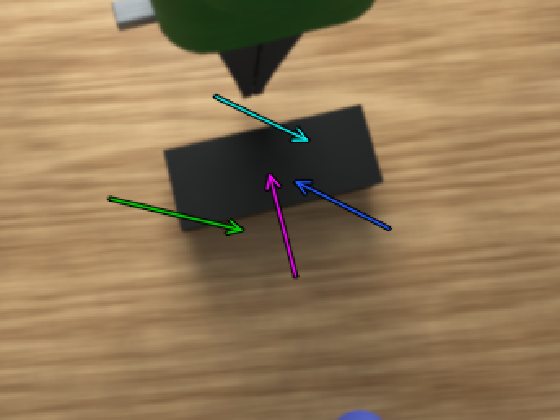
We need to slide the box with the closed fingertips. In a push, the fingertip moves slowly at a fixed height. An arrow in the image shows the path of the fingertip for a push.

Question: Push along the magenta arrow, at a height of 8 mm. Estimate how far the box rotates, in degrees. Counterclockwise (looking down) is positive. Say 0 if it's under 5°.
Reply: 0

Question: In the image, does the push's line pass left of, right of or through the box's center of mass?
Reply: Through it

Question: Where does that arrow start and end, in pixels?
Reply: From [295, 276] to [270, 175]
